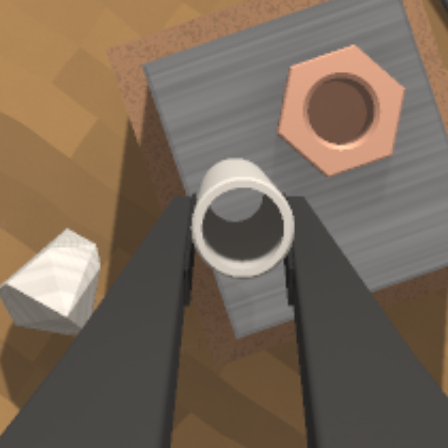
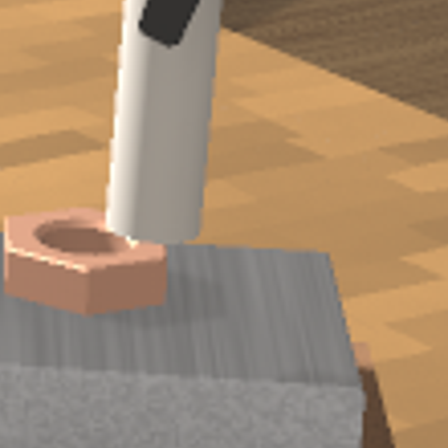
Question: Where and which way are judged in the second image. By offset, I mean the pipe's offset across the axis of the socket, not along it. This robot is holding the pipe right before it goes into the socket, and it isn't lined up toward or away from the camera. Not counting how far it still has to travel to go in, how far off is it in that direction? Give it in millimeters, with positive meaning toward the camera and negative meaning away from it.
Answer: +25.6 mm
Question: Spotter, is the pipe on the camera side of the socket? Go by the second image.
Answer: Yes
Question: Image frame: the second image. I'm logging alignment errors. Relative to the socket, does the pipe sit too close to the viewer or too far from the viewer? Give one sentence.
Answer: It sits too close to the viewer.
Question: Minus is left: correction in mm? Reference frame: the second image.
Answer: -9.8 mm
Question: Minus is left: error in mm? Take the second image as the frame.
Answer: 9.8 mm
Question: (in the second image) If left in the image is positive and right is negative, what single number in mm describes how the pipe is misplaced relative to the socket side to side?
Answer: -9.8 mm
